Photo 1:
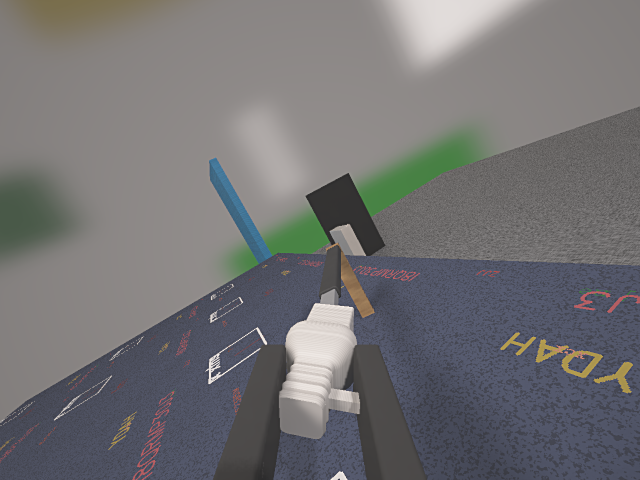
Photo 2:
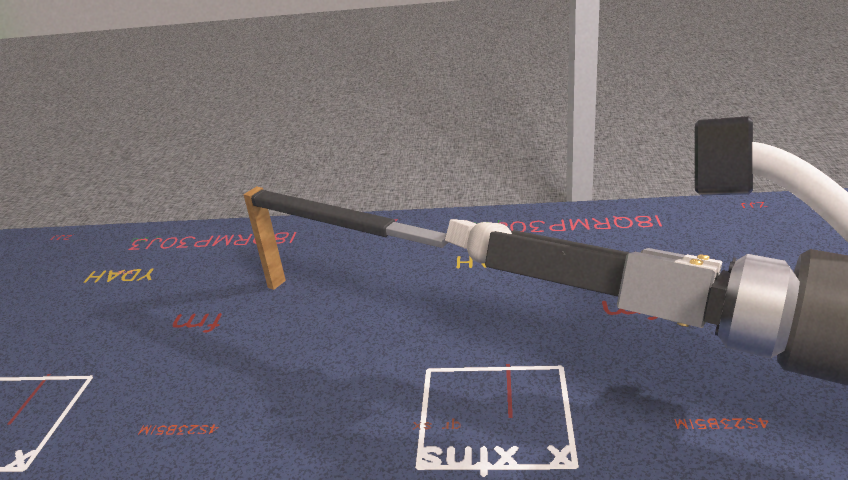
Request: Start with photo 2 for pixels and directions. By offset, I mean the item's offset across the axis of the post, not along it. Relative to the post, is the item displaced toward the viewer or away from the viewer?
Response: Away from the viewer
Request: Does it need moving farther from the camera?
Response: No.
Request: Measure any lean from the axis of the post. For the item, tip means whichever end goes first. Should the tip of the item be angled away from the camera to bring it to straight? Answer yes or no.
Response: no
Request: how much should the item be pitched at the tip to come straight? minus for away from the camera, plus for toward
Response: +8.4°
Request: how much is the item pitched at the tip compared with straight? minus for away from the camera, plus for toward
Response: -8.4°
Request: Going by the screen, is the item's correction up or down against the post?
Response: The correction is down on the screen.
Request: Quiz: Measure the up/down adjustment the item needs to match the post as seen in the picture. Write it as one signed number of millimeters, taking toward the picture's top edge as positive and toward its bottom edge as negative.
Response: -7 mm
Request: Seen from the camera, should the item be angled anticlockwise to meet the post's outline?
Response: Yes
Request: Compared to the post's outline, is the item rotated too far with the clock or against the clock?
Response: with
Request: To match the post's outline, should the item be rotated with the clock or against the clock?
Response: against
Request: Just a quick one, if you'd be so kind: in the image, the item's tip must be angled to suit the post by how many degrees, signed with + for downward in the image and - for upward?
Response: +6.5°
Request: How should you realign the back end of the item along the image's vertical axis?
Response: Tilt it up
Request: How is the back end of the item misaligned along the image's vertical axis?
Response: Tilted down
